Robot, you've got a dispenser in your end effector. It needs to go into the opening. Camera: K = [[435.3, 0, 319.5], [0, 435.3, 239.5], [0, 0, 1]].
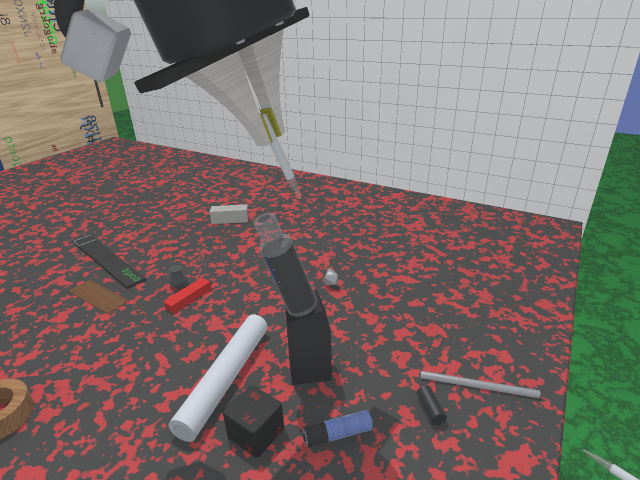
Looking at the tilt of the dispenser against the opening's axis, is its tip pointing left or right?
right

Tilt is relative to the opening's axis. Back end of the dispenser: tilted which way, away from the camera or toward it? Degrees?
Toward the camera, 6°

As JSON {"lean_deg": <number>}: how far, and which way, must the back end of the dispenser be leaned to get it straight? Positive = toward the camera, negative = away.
{"lean_deg": -6}

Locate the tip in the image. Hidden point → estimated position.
(300,198)

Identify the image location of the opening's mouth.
(263,218)

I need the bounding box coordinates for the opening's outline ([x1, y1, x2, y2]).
[257, 214, 270, 222]

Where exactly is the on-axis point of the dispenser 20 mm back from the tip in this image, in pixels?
(289,175)

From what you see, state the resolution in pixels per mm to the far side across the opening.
0.6

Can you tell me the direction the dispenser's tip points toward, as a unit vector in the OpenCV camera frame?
[0.34, 0.73, 0.59]

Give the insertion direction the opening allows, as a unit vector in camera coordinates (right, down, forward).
[0.31, 0.81, 0.50]

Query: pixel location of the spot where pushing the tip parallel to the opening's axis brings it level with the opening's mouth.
(301,200)
